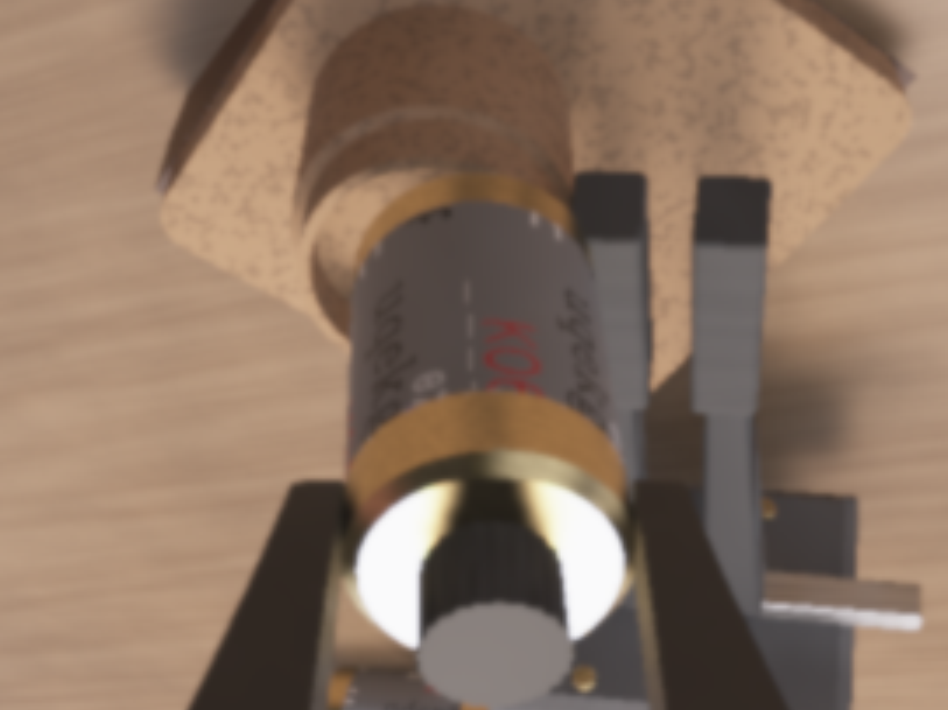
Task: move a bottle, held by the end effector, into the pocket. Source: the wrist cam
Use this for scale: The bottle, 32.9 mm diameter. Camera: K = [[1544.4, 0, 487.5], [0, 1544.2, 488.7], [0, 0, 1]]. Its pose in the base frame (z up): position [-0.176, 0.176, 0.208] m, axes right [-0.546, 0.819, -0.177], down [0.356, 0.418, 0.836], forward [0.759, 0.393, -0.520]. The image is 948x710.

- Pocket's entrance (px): (432, 275)
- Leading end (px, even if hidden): (473, 269)
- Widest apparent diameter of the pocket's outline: 246 px
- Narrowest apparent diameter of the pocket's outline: 202 px
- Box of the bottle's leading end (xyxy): [369, 178, 577, 352]
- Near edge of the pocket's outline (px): (434, 168)
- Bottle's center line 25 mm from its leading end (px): (479, 382)
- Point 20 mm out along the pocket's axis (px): (428, 361)
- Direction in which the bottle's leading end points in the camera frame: [-0.04, -0.68, 0.74]
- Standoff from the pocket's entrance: 9.2 mm
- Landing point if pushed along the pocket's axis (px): (473, 232)
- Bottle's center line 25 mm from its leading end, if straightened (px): (471, 384)
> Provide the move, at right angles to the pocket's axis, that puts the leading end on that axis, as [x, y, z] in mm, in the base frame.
[9.1, -0.6, 2.9]
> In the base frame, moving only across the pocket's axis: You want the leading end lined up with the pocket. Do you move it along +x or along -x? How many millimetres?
9.1 mm +x
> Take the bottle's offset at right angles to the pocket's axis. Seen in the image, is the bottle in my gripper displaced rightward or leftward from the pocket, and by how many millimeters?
Rightward, 5.7 mm
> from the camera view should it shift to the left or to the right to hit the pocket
to the left
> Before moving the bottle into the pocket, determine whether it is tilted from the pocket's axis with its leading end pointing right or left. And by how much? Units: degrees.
2° left
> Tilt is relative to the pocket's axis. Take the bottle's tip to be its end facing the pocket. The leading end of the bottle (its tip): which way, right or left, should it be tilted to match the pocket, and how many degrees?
Right, 2°
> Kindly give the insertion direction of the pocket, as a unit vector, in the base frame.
[0.31, 0.00, -0.95]
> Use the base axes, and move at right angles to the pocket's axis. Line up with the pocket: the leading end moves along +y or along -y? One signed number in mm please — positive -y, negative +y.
0.6
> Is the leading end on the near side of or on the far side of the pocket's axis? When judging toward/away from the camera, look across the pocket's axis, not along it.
Near side
